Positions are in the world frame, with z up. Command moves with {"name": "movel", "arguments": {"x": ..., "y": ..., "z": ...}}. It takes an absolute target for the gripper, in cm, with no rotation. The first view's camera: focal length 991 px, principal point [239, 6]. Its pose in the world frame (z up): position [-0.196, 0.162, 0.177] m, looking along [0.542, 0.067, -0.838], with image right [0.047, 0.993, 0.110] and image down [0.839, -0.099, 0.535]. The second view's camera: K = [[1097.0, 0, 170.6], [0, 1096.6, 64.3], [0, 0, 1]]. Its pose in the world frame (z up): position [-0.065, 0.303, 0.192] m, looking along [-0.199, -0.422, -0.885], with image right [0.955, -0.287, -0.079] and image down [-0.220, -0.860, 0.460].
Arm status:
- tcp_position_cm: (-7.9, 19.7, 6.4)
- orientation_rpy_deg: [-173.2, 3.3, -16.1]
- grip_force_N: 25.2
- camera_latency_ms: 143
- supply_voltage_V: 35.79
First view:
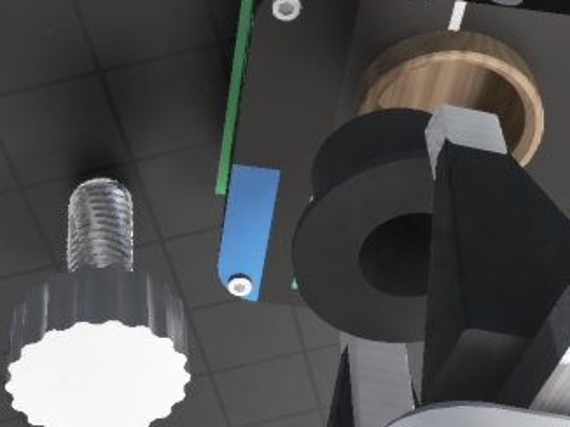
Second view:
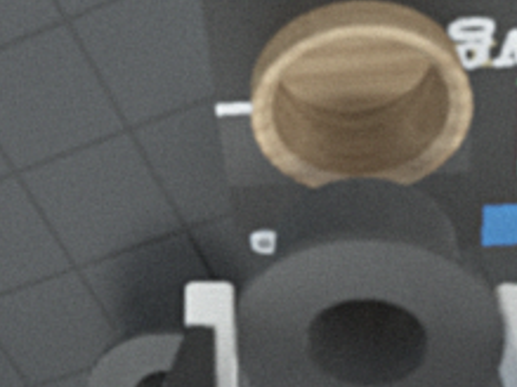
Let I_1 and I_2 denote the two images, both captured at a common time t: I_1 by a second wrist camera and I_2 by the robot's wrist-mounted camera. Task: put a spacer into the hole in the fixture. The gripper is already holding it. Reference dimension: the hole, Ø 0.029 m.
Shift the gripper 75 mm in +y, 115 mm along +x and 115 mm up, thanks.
{"name": "movel", "arguments": {"x": 3.6, "y": 27.2, "z": 17.9}}
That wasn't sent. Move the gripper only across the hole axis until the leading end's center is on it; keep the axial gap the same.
{"name": "movel", "arguments": {"x": -7.6, "y": 20.9, "z": 6.6}}
